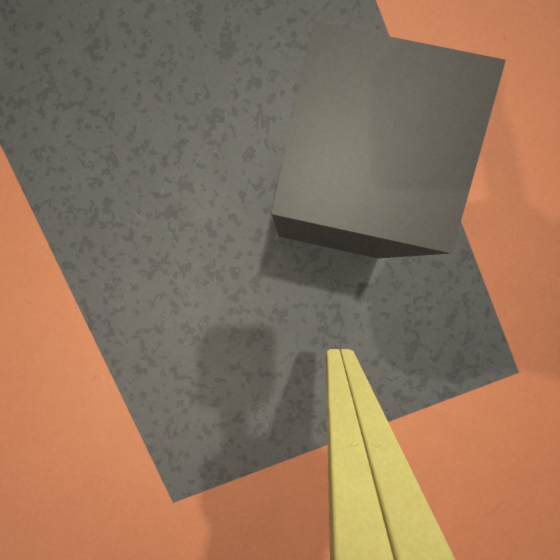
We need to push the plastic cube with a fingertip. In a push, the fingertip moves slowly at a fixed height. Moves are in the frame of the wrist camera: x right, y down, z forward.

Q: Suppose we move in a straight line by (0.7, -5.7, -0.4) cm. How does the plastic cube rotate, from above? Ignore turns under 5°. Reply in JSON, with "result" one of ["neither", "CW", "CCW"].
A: {"result": "neither"}
